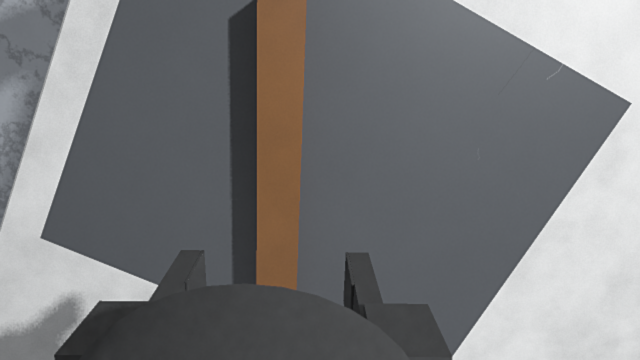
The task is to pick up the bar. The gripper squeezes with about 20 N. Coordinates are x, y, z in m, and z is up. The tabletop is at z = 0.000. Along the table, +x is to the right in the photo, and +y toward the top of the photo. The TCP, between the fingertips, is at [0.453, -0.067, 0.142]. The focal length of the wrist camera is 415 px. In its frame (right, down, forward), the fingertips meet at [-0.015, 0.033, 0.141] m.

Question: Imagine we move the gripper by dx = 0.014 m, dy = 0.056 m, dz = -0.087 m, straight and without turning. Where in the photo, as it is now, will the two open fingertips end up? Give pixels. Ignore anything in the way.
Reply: [267, 85] and [361, 88]

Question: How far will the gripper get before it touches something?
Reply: All the way
